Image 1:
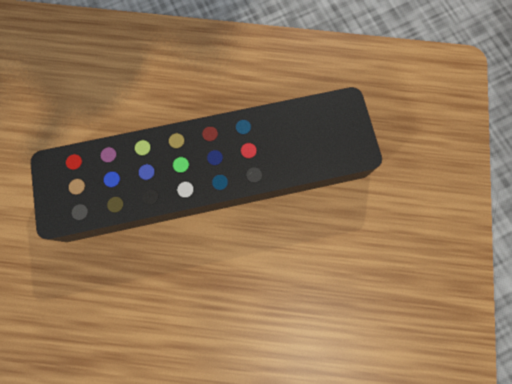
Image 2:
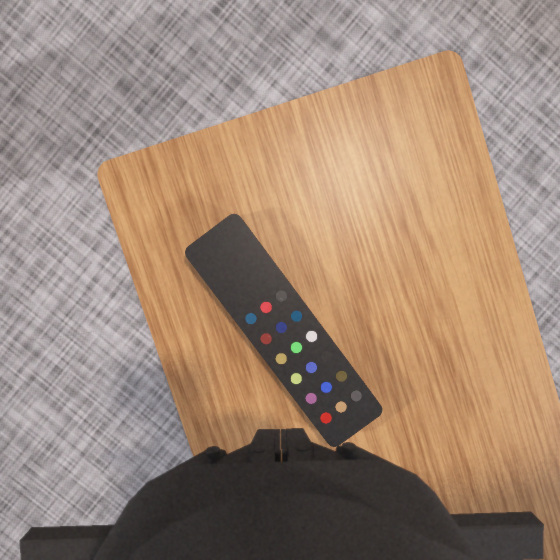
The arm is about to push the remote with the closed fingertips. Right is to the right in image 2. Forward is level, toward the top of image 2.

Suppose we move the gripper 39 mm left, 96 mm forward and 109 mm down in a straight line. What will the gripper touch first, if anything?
The remote
